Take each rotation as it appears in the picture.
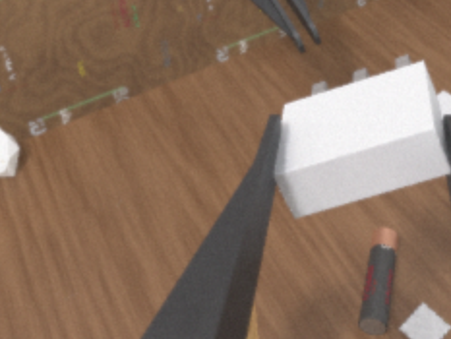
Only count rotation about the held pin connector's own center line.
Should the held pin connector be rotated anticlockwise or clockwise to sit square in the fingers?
clockwise
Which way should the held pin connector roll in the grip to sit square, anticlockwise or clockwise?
clockwise
